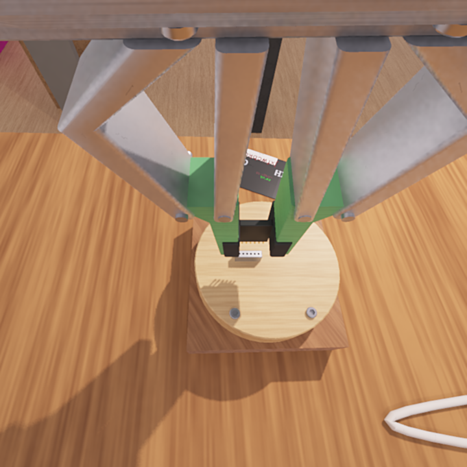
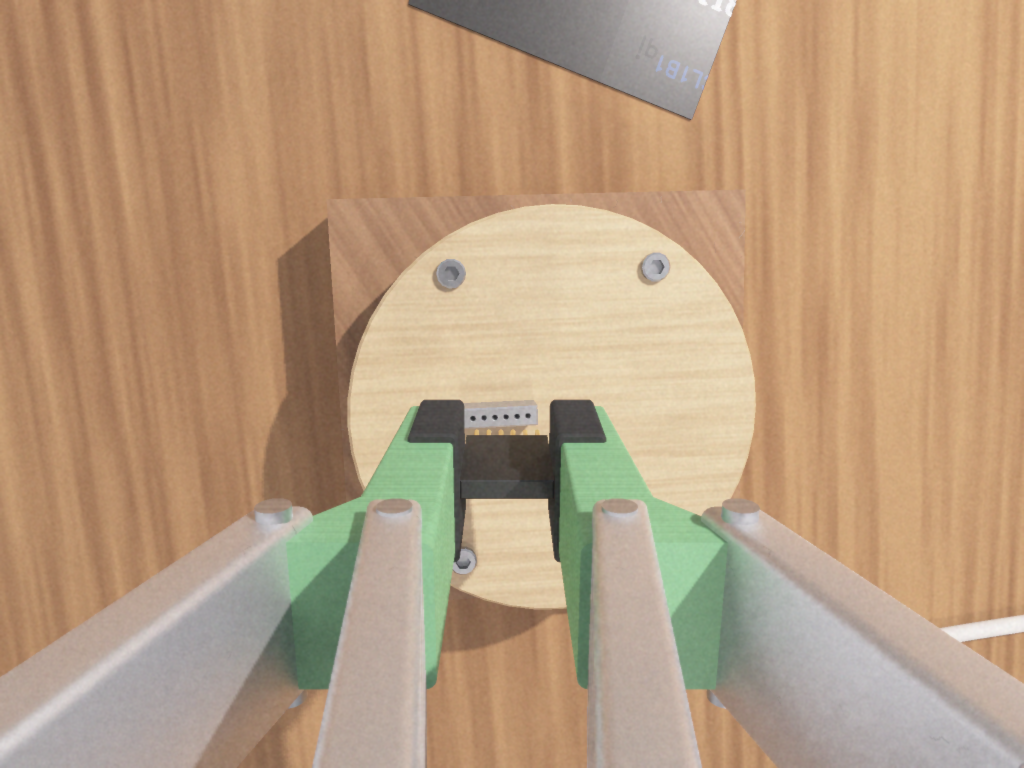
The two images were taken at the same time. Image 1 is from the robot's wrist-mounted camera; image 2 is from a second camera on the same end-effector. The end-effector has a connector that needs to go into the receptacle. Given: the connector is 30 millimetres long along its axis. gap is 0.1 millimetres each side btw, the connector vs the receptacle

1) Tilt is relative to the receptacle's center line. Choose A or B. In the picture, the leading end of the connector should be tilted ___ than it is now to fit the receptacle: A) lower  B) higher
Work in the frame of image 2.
A

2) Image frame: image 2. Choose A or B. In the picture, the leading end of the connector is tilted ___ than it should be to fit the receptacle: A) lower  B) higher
B

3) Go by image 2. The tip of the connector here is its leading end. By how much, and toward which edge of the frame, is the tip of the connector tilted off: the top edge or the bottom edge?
6.6° toward the top edge

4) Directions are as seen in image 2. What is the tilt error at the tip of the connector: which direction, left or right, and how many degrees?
Right, 5.3°

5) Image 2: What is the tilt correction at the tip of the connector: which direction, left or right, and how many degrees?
Left, 5.3°
